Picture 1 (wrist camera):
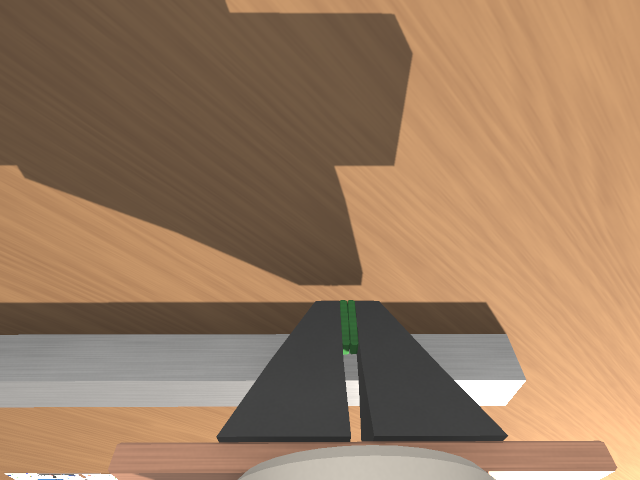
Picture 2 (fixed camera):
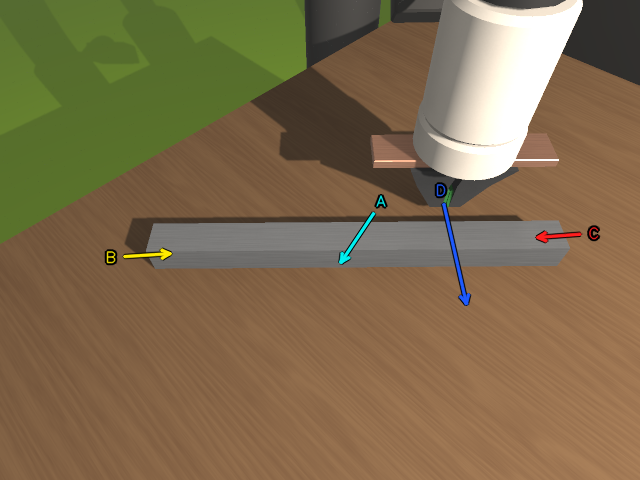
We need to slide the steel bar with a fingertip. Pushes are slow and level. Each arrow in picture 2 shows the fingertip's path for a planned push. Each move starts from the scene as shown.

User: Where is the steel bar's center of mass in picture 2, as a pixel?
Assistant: (356, 244)

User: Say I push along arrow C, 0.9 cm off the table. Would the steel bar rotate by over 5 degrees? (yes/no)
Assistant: no

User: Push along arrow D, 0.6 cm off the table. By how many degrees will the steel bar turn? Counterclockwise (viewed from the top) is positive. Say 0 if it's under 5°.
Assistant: -23
